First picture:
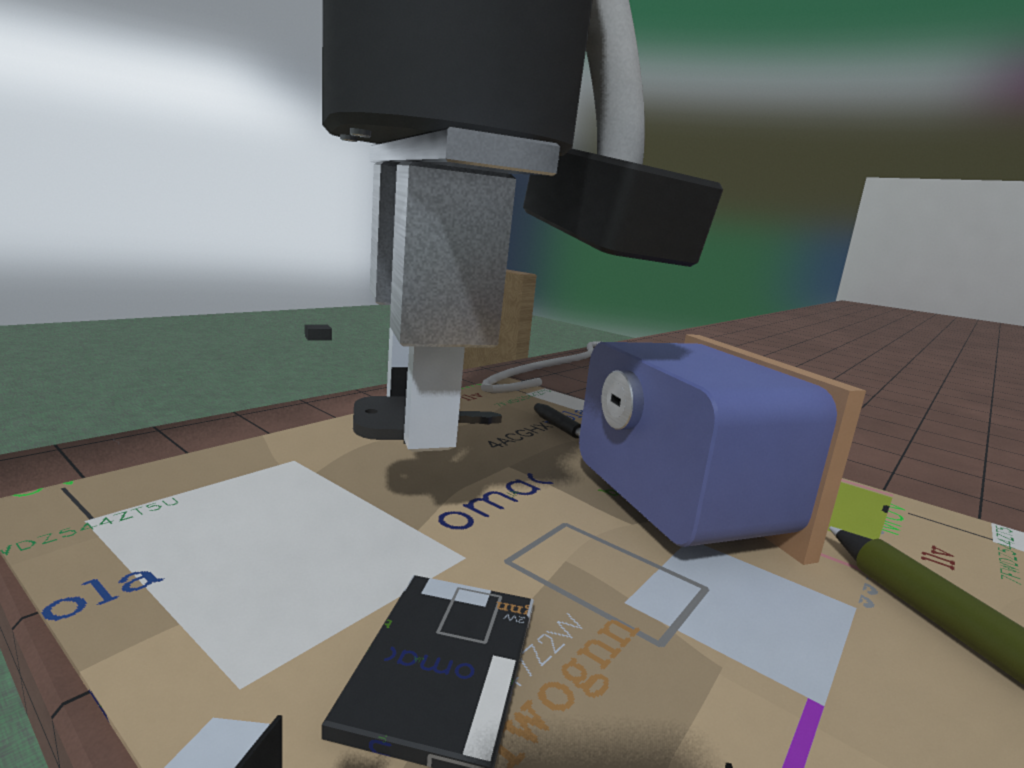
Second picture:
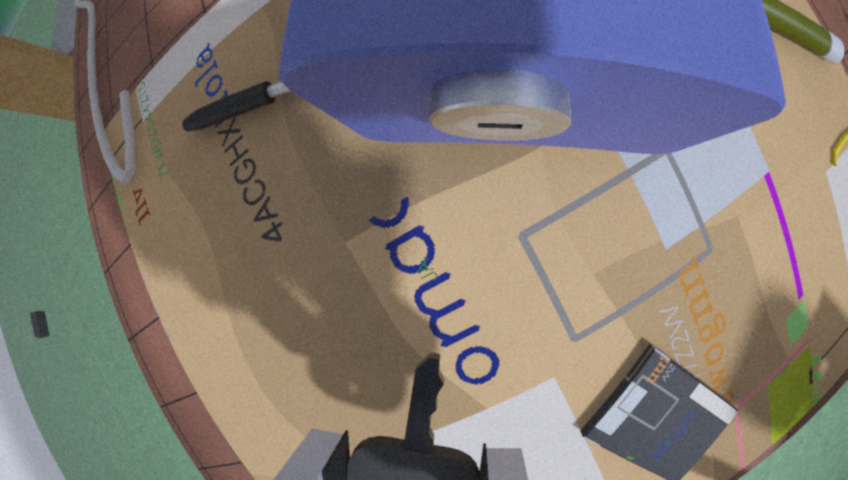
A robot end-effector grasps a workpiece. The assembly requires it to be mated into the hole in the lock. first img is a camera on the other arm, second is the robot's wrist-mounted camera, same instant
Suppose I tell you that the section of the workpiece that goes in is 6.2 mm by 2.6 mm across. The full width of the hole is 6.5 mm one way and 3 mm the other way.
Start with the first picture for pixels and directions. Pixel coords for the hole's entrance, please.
(615, 400)

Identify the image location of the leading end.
(501, 418)

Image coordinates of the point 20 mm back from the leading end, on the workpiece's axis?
(442, 417)

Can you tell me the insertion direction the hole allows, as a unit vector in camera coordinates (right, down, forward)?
[0.94, -0.01, 0.35]

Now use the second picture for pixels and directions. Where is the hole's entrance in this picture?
(500, 125)

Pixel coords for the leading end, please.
(435, 355)

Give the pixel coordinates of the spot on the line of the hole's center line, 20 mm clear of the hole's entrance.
(496, 264)

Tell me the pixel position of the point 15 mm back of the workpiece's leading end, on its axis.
(423, 424)

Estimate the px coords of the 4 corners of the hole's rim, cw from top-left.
(477, 122), (523, 124), (521, 129), (477, 127)

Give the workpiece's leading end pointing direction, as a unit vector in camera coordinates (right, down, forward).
[0.14, -0.99, -0.07]

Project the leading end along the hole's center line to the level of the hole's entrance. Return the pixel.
(442, 138)

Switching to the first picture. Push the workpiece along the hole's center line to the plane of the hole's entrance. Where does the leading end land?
(599, 415)

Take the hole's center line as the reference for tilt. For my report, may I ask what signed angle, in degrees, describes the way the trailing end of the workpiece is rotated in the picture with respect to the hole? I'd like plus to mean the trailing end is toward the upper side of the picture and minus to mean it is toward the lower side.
+3°

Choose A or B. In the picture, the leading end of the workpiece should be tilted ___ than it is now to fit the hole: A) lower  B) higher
B

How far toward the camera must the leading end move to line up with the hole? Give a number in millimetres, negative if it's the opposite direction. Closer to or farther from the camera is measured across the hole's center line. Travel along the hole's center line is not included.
+12

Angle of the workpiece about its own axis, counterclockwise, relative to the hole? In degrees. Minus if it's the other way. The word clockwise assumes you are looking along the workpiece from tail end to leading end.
-3

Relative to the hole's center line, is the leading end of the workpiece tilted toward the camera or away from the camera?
Toward

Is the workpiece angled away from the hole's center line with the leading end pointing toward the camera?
Yes

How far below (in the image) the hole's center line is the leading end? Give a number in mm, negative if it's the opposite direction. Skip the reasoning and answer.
+5

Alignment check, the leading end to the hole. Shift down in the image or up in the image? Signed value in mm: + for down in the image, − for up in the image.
-5

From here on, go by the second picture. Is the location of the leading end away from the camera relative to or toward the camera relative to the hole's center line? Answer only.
Away

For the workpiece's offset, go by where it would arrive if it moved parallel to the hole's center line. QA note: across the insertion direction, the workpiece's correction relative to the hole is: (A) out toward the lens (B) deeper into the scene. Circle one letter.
A
